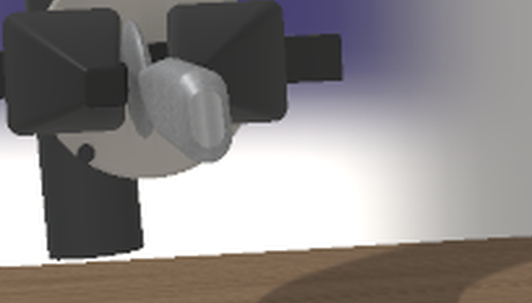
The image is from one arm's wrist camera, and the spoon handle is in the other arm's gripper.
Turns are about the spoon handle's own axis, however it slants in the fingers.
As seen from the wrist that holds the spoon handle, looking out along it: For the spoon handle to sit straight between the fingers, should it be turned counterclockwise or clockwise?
counterclockwise

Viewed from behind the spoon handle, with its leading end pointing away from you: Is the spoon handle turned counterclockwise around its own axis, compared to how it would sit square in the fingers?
no
